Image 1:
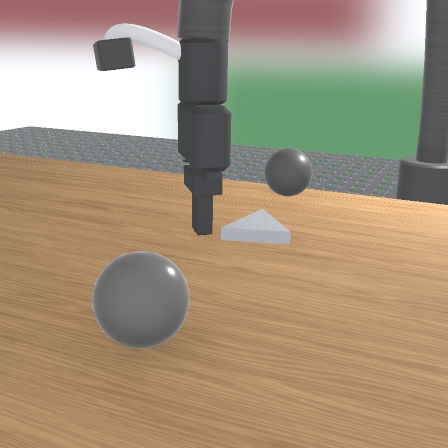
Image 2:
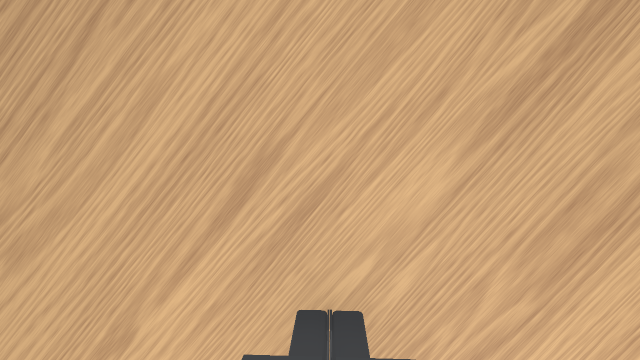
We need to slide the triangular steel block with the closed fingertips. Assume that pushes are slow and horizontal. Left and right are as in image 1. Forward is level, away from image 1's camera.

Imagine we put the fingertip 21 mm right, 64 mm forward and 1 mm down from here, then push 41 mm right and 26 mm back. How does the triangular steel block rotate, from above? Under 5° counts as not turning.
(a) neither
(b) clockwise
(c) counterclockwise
b
